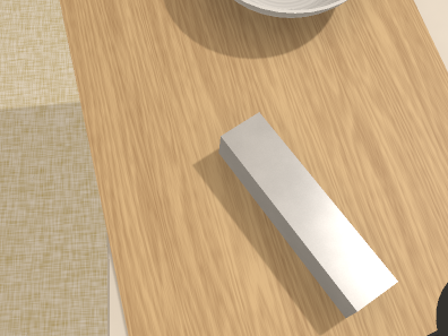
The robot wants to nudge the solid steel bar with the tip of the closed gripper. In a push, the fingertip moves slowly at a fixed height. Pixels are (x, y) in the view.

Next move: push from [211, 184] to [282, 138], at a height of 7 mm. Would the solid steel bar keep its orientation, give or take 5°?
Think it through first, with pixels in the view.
In the view, it goes mostly right.
The center of mass is at [301, 212].
The push's line passes above the center of mass.
Pushing right, above the center of mass, turns it clockwise.
Answer: No.
